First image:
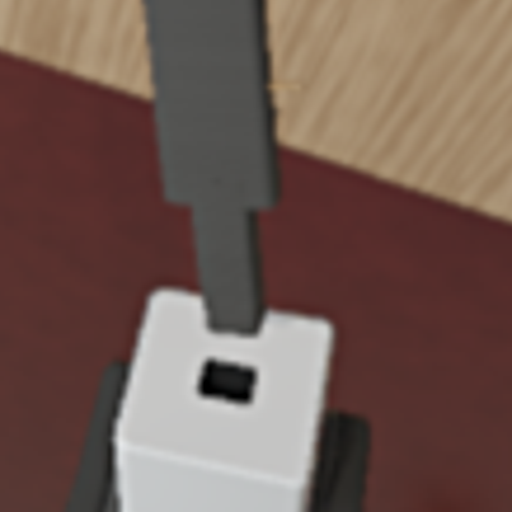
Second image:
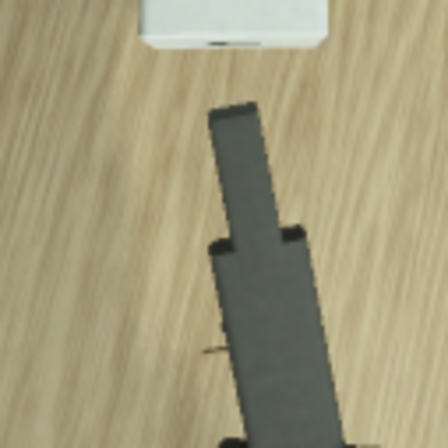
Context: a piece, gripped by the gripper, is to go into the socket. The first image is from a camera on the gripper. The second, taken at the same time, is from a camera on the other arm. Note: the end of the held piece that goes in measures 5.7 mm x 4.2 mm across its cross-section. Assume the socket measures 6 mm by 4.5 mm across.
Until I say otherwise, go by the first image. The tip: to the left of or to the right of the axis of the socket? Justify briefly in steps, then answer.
Tip at (236, 322), socket at (227, 381)
Gap along the axis ≈ 7.2 mm
Pushed straight in, it lands at (235, 359)
Its miss has a component of 6.9 px to the right
Scale that way ≈ 9.88 px/mm
Offset = 6.9 / 9.88 = 0.7 mm
So: Right

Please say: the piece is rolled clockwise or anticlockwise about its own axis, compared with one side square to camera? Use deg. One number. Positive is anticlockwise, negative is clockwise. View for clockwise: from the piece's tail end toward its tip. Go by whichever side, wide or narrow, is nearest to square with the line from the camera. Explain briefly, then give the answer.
Across its tip, its midline runs from (208, 320) to (264, 325)
Square to the camera, that would run from (207, 325) to (265, 320)
So it's rolled about 17° clockwise
So: -17

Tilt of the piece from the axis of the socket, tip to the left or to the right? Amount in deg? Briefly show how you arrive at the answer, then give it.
Tip at (236, 322)
30 mm back along its center line: (209, 56)
If it were straight, that would be at (243, 138)
The difference has a component of 38.1 px to the left
At about 11.51 px/mm, that's 38.1 / 11.51 = 3.3 mm
Its tail end leans asin(3.3 / 30) = 6° that way, so its tip points to the right
So: Right, 6°

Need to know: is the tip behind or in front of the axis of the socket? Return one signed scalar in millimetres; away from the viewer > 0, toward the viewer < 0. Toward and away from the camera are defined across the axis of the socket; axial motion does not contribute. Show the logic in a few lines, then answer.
The first image: tip at (236, 322), socket at (227, 381)
The second image: tip at (232, 111), socket at (234, 43)
Let g be the gap along the axis, d the offset away from the first image's camera, and s the offset to the right in the first image
s ≈ 0.7 mm
In the first image it looks 5.5 mm out along the axis: 0.46 g + 0.89 d = 5.5
In the second image it looks 7.4 mm out along the axis: 1.0 g + 0.06 d + 0.01 s = 7.4
Solving: g = 7.2 mm, d = 2.4 mm
So: +2.4

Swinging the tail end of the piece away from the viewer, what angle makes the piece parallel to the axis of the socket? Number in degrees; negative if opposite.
-21
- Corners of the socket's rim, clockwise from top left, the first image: (203, 355), (260, 367), (252, 408), (193, 396)
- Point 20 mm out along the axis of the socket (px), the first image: (230, 274)
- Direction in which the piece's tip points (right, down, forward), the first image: [0.10, 0.92, 0.38]
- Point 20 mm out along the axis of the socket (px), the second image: (236, 235)
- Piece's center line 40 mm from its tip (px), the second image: (295, 441)
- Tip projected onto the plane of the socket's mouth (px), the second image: (231, 44)

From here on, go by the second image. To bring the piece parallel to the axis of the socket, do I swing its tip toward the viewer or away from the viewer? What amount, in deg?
Away, 19°

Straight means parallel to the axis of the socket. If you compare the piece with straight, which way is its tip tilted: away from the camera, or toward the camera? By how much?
Toward the camera, 19 degrees

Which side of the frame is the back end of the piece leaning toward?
Right

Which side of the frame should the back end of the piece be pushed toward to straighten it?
Left
